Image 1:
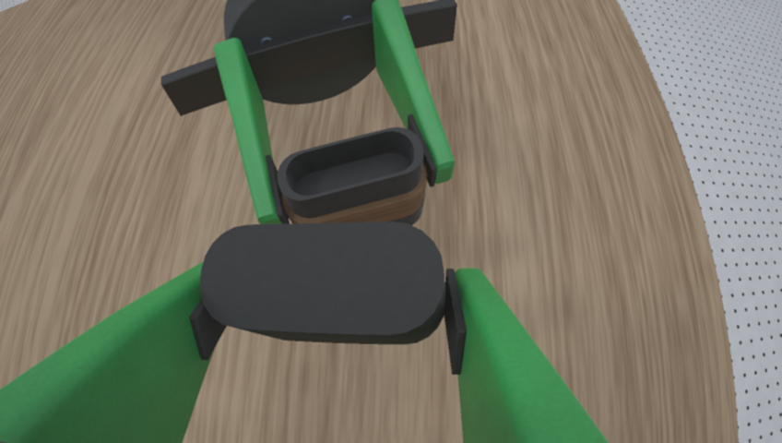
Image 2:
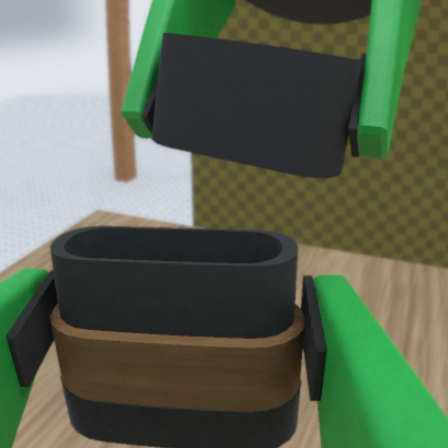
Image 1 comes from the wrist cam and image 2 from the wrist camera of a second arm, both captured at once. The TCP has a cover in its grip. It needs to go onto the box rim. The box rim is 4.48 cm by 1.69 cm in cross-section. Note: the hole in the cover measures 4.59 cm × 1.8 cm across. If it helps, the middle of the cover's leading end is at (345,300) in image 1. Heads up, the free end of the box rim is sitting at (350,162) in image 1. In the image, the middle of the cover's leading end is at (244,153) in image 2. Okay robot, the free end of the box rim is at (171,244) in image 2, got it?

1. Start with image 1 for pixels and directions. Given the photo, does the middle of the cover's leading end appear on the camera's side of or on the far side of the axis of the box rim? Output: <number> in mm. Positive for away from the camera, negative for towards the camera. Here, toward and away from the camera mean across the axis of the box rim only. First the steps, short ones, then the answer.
Image 1: leading end at (345,300), box rim at (350,162)
Image 2: leading end at (244,153), box rim at (171,244)
Let g be the gap along the axis, d the offset away from image 1's camera, and s the offset to the right in image 1
s ≈ -11.3 mm
In image 1 it looks -32.9 mm out along the axis: 0.5 g + 0.86 d + 0.07 s = -32.9
In image 2 it looks 21.5 mm out along the axis: 0.93 g - 0.37 d + 0.07 s = 21.5
Solving: g = 7.4 mm, d = -41.6 mm
So: -41.6
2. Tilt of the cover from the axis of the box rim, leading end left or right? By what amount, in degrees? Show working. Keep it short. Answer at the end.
Leading end at (345,300)
20 mm back along its center line: (322,284)
If it were straight, that would be at (334,281)
The difference has a component of 12.2 px left
At about 4.89 px/mm, that's 12.2 / 4.89 = 2.5 mm
Its rear end leans asin(2.5 / 20) = 7° that way, so its leading end points right
So: 7 degrees right
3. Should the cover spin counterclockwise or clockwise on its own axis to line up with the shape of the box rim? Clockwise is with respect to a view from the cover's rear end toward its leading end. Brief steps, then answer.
Across its leading end, its midline runs from (343,343) to (347,259)
Matched to the box rim, that would run from (356,341) to (334,261)
So it's rolled about 18° clockwise
So: counterclockwise
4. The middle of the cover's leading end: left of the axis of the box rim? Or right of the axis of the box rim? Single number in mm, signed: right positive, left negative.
-11.3
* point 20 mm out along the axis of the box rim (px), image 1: (343,124)
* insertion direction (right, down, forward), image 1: [0.01, 0.39, 0.92]
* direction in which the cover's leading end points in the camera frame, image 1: [0.13, 0.35, 0.93]
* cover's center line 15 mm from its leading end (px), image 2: (252,94)
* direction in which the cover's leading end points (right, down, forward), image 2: [-0.13, 0.93, 0.33]
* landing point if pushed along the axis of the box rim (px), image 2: (244,183)
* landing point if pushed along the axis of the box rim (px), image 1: (348,306)
